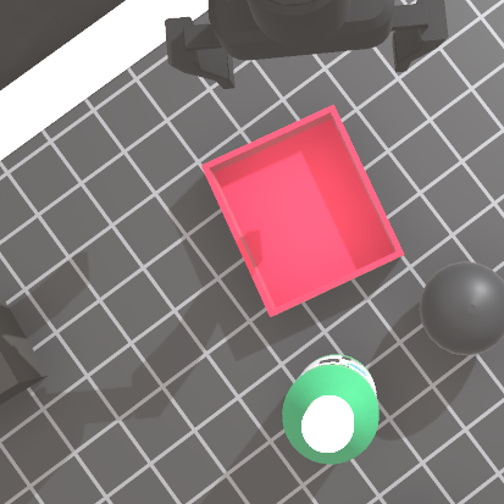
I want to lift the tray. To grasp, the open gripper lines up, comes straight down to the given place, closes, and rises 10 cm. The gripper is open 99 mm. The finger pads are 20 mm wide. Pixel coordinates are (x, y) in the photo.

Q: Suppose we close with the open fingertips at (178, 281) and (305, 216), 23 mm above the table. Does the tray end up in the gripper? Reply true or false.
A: true
